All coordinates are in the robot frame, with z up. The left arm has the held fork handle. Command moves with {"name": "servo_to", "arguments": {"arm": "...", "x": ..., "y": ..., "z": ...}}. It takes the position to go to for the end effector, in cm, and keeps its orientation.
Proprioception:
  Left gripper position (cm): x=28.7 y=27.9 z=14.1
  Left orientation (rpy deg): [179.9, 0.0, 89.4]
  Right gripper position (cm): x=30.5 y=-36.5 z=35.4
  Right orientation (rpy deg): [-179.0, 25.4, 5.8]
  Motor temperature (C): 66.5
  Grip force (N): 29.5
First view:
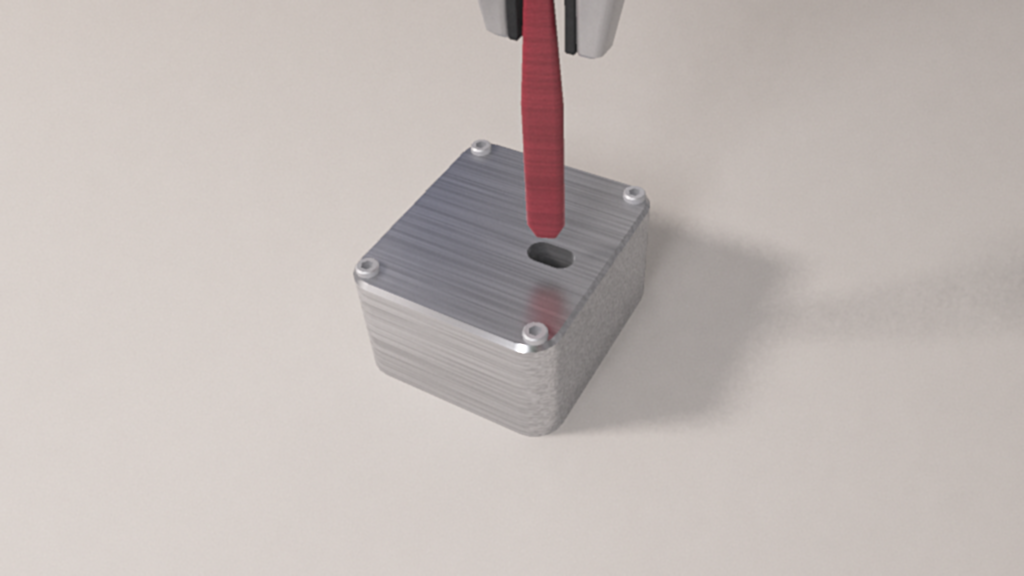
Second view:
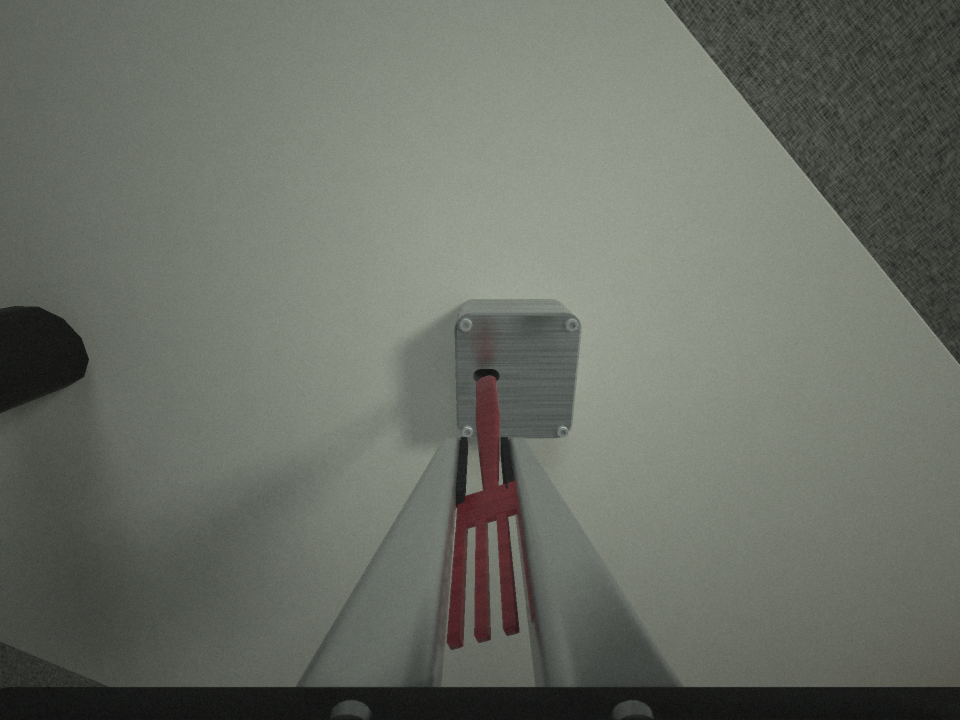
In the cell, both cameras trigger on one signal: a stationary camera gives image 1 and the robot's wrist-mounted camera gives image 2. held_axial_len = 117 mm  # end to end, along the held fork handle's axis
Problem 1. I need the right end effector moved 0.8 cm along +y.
{"name": "servo_to", "arguments": {"arm": "right", "x": 30.5, "y": -35.7, "z": 35.4}}
